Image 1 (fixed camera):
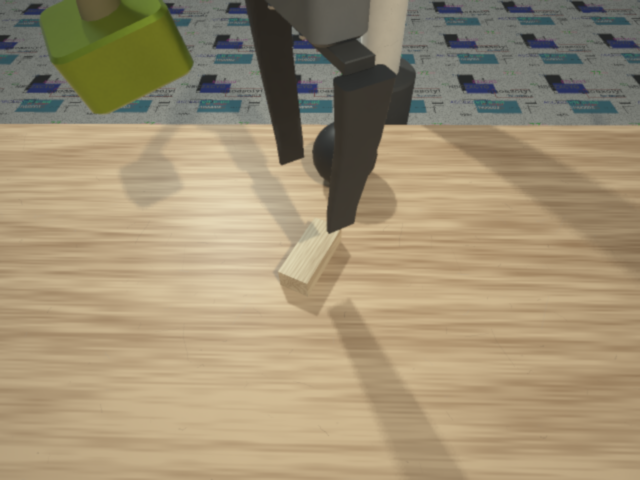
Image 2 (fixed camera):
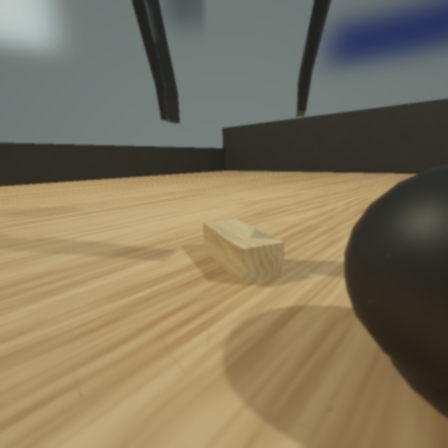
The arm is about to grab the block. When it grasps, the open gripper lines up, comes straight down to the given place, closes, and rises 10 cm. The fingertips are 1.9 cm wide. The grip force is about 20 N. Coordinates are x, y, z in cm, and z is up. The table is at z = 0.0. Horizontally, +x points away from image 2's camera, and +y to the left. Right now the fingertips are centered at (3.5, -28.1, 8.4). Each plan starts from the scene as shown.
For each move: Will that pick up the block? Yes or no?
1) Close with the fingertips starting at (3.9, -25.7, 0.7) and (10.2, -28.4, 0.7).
No
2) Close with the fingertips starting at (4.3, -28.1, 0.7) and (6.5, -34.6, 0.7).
No
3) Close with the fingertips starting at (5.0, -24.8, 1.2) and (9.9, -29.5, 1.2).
No
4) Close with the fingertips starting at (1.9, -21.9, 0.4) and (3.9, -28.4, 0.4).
No
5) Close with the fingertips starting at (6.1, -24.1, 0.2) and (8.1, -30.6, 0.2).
Yes
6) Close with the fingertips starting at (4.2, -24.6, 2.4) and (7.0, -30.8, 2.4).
No
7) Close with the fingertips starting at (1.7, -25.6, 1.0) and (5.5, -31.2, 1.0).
Yes
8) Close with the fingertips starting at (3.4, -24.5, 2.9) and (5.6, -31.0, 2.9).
No
